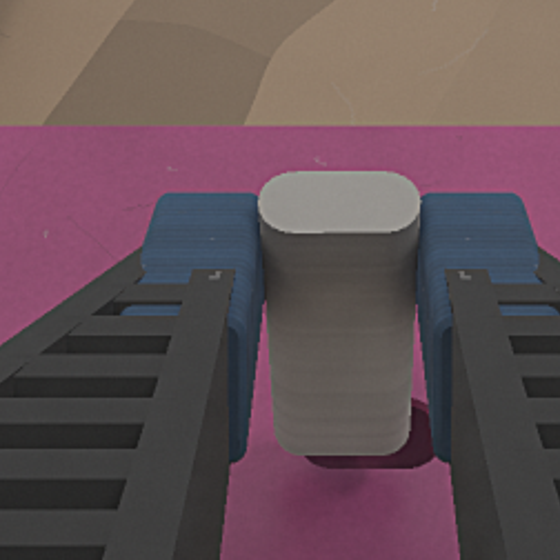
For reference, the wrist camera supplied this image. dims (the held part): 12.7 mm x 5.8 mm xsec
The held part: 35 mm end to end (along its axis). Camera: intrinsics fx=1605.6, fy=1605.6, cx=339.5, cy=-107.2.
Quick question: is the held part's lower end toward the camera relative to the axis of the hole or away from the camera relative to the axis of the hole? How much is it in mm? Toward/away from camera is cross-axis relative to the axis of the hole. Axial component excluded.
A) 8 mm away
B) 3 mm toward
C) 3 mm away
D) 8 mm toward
B
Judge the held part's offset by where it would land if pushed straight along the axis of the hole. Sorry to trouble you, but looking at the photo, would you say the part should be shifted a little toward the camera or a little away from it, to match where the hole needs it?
away
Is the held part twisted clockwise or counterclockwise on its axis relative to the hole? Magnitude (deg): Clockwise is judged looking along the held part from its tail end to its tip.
0°
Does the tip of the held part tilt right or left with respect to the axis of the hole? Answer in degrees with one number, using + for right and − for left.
0
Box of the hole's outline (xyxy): [296, 397, 442, 469]
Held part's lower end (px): (341, 426)
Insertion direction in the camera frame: [0.00, 0.73, 0.69]
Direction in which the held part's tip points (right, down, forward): [0.01, 0.73, 0.69]
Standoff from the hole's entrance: 7 mm
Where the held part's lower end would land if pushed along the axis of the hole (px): (341, 462)
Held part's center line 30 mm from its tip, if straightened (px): (342, 241)
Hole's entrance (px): (369, 432)
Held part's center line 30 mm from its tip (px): (339, 241)
